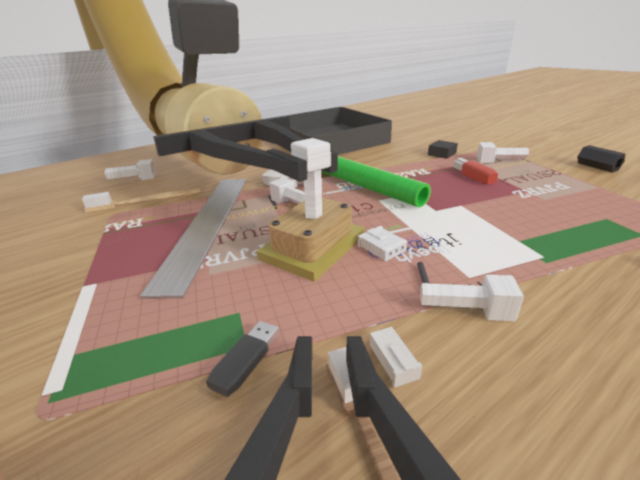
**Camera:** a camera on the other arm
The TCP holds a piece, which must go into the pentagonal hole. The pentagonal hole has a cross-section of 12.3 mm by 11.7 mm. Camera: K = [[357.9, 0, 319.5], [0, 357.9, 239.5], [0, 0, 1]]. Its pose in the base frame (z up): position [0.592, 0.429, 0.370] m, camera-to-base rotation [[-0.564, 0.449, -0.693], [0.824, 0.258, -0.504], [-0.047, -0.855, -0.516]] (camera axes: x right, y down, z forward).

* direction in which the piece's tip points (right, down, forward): [0.02, 0.87, 0.49]
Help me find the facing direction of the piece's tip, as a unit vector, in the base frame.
[0.04, 0.00, -1.00]
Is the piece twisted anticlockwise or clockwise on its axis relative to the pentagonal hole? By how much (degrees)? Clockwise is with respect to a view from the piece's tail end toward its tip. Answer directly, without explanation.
18° clockwise
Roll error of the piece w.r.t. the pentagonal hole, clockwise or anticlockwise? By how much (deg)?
18° clockwise
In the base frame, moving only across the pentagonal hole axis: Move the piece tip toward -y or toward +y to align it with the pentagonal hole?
-y
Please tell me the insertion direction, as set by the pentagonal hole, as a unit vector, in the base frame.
[0.00, 0.00, -1.00]
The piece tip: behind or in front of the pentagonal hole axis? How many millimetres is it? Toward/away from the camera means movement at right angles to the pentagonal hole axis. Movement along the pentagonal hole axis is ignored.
4.4 mm in front
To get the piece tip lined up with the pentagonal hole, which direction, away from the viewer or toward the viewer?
away
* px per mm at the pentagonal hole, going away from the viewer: 0.6
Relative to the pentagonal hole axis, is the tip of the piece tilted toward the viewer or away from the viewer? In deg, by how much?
2° toward
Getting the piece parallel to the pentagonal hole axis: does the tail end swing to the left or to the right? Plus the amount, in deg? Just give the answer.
1° left
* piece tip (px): [313, 215]
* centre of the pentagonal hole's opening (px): [311, 215]
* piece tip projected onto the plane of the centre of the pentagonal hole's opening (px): [313, 218]
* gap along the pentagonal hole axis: 2.5 mm
